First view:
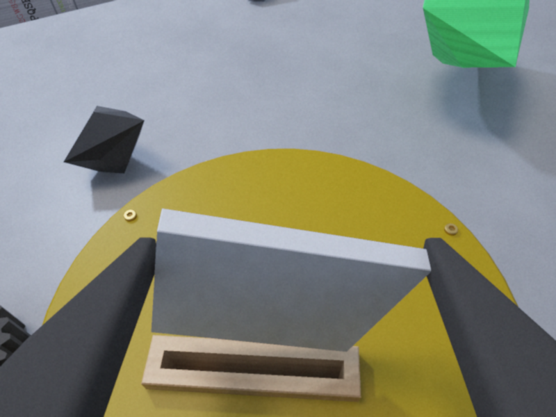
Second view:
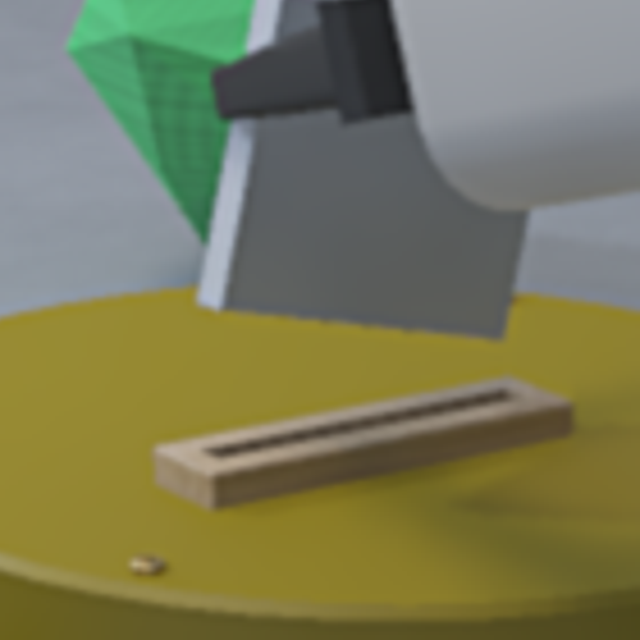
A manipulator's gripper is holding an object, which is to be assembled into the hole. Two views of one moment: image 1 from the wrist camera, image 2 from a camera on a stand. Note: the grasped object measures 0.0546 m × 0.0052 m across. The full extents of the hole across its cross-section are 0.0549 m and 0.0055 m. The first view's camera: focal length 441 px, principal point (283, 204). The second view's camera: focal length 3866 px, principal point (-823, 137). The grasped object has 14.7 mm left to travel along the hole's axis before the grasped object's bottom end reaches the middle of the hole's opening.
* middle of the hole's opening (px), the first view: (252, 364)
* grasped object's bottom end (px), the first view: (253, 333)
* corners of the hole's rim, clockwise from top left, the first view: (163, 350), (344, 360), (344, 379), (159, 368)
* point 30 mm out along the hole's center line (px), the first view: (243, 327)
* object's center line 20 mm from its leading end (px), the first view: (269, 302)
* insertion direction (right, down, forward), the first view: [0.01, 0.60, 0.80]
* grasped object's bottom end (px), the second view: (353, 322)
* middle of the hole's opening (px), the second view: (364, 423)
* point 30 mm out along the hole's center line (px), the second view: (364, 231)
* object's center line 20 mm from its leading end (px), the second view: (378, 193)
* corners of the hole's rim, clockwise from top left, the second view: (198, 449), (503, 388), (527, 397), (220, 459)
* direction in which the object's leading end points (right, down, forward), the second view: [-0.16, 0.98, 0.11]
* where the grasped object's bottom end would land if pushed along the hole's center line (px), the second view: (353, 415)
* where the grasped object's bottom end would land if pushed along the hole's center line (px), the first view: (256, 350)
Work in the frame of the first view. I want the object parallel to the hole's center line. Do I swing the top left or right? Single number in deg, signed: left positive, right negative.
+15
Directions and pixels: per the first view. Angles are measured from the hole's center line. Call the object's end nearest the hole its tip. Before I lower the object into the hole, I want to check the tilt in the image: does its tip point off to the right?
No
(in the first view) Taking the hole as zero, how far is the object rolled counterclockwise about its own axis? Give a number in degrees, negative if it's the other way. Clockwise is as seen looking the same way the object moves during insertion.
+3
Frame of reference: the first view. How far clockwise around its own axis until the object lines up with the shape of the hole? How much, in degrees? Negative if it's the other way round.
+3
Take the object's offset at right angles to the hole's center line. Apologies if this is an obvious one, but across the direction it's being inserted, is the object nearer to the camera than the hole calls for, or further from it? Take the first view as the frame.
further
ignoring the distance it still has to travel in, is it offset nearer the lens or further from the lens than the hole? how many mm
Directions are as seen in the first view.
further from the lens, 4 mm
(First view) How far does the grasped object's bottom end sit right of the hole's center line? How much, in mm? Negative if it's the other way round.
+2
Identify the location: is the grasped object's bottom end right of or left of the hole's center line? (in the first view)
right
